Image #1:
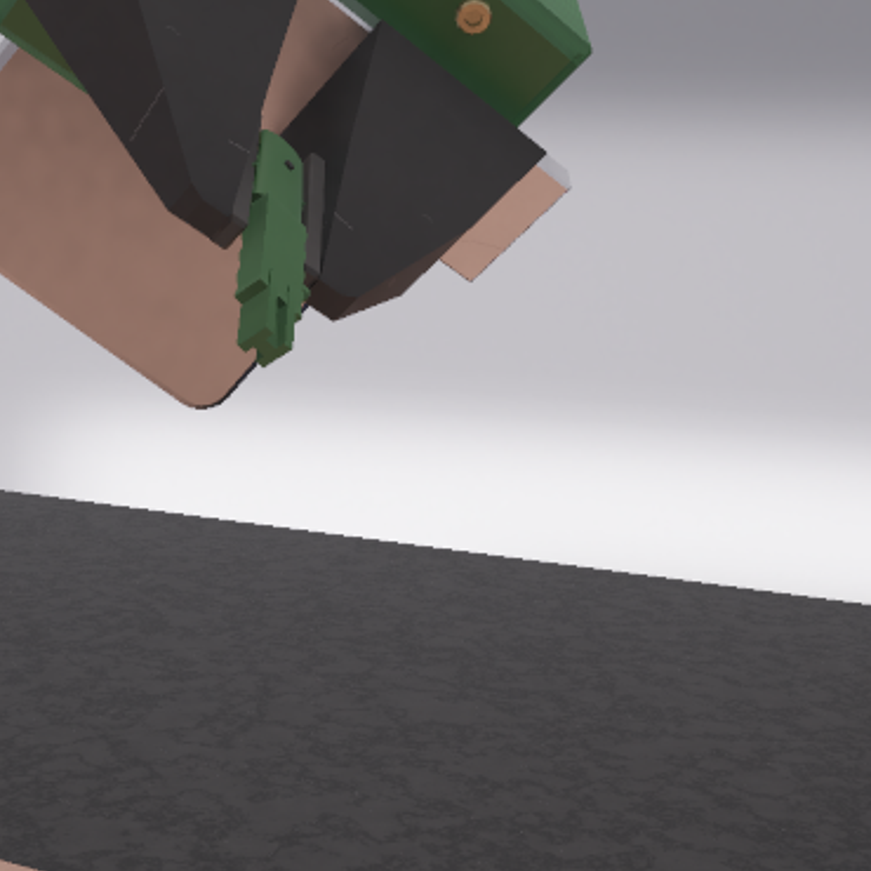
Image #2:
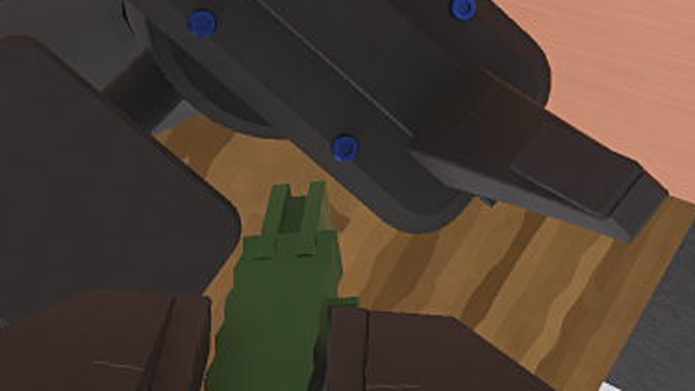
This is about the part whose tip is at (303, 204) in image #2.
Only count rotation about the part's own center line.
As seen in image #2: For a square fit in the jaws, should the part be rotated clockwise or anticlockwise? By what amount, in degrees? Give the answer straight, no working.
clockwise, 11°
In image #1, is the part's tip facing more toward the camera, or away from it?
toward
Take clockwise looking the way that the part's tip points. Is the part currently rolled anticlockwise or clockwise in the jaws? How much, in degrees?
anticlockwise, 11°
